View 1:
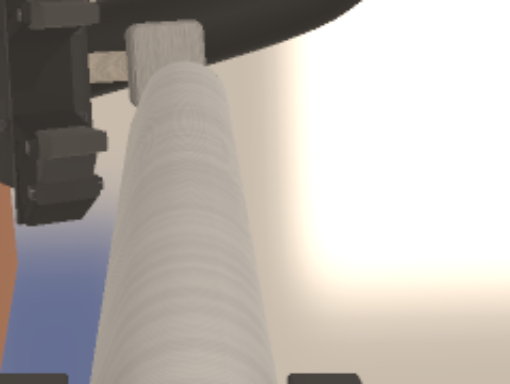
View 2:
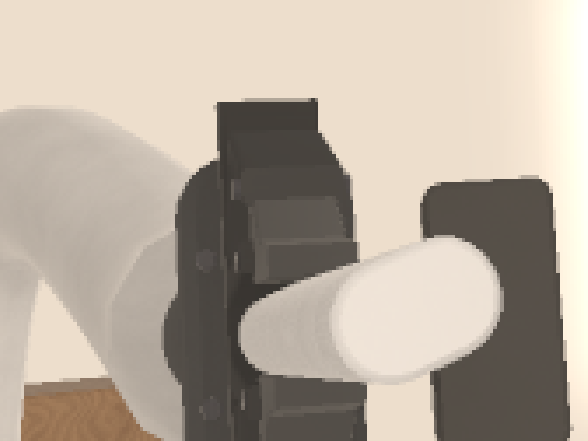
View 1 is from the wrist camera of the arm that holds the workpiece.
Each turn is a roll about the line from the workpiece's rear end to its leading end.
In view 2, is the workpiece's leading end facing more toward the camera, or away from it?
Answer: toward
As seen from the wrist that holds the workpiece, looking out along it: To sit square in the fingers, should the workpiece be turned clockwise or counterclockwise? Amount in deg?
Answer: counterclockwise, 21°
